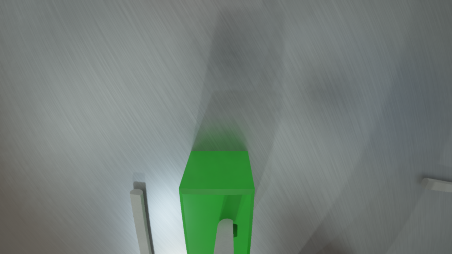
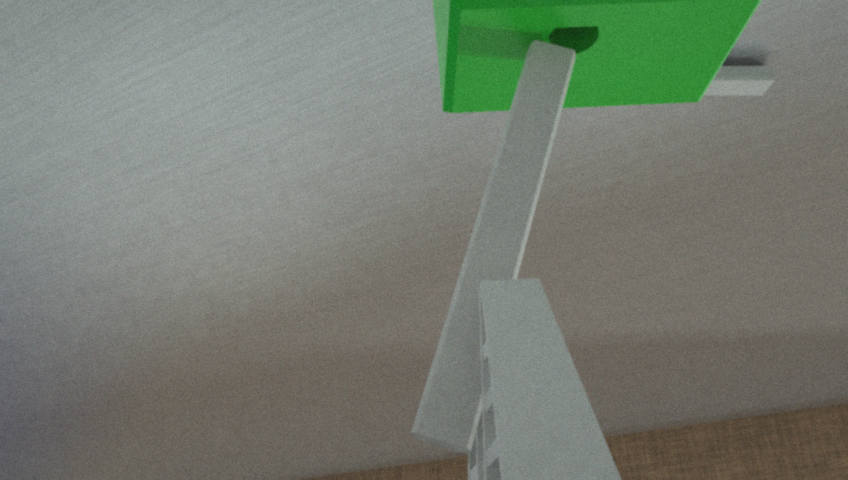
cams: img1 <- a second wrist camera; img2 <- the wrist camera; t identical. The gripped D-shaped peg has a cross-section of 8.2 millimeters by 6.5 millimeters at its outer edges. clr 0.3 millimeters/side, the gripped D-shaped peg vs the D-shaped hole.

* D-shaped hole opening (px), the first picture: (231, 230)
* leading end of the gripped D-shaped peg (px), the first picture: (226, 227)
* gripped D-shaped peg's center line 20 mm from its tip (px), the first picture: (226, 246)
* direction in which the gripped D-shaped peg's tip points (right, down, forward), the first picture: [0.03, 0.05, 1.00]
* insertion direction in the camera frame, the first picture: [0.02, -0.31, 0.95]
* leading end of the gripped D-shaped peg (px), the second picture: (551, 54)
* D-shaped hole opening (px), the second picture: (572, 37)
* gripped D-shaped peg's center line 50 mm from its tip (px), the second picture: (476, 315)
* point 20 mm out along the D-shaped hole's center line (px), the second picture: (592, 134)
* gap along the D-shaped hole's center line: 1.6 mm
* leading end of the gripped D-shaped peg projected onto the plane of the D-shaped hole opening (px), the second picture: (550, 46)
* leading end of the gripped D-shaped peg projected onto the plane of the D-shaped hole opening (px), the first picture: (227, 224)
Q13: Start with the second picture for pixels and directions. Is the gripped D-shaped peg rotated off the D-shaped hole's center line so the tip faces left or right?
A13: right
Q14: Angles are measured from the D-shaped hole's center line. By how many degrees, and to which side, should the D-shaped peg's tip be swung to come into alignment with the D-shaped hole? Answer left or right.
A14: 19.7 degrees, left
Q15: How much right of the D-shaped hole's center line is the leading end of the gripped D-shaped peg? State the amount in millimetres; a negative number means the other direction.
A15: -4.0
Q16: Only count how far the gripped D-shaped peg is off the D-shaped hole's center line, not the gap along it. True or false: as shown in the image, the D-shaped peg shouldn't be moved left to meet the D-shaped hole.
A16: True
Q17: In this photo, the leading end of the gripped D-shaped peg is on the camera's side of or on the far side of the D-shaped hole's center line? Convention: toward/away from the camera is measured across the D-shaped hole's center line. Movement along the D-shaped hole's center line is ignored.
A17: far side
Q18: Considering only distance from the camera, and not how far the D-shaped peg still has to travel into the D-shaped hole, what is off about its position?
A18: It is too far from the camera
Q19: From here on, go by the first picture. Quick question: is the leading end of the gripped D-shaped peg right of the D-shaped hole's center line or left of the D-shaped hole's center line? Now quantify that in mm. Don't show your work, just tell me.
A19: left, 2.0 mm
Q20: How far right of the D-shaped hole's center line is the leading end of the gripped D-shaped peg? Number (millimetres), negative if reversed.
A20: -2.0
